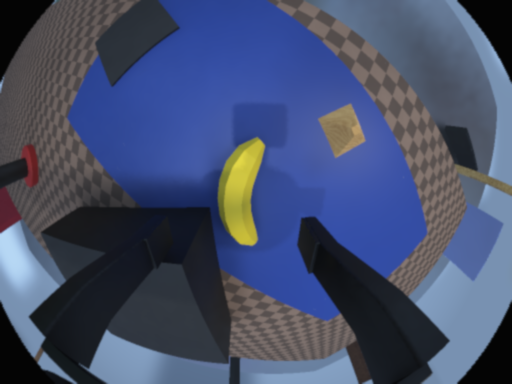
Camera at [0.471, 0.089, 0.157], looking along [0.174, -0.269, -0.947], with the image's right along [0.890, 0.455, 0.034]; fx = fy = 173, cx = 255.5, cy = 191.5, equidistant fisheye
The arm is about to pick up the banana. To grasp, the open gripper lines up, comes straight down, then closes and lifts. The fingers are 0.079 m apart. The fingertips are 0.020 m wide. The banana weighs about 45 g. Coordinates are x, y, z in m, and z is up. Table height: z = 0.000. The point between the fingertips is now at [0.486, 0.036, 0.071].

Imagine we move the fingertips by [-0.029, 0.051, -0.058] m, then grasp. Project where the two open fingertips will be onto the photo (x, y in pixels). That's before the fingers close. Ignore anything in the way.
[188, 132] and [281, 130]

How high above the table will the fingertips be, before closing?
0.013 m

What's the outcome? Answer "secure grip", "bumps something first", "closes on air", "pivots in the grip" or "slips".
closes on air
